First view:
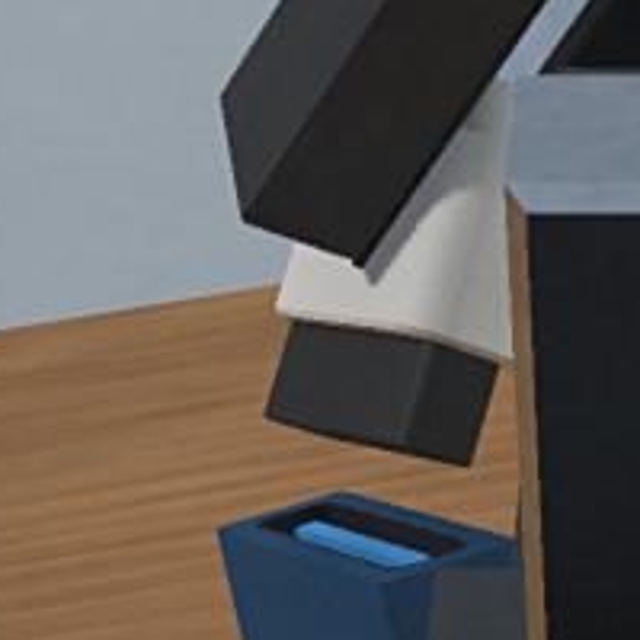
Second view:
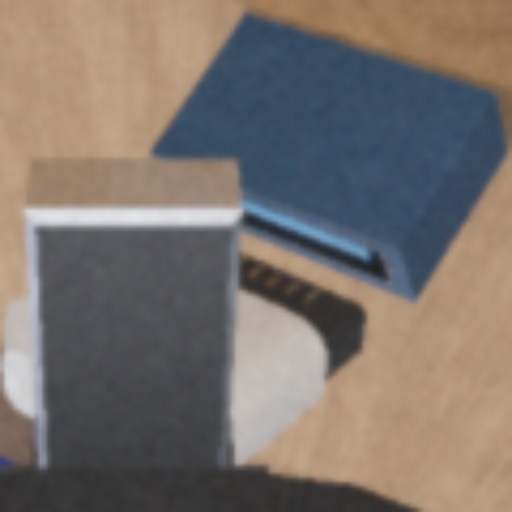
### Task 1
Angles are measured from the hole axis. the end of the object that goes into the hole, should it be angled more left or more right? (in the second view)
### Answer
left

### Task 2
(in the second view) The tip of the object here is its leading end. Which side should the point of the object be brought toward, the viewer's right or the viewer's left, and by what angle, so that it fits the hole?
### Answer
The viewer's left, 15°

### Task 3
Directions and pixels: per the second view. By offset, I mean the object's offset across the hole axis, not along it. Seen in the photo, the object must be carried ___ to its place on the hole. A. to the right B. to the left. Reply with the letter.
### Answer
B

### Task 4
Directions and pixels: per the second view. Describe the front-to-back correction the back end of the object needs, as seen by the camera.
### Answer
Leaning away from the camera

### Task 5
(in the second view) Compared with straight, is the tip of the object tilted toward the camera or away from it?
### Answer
The tip is tilted 28° away from the camera.

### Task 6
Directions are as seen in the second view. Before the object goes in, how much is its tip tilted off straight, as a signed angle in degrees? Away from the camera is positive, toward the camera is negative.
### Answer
+28°

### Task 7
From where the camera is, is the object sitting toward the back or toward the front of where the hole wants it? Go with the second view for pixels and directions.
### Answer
front
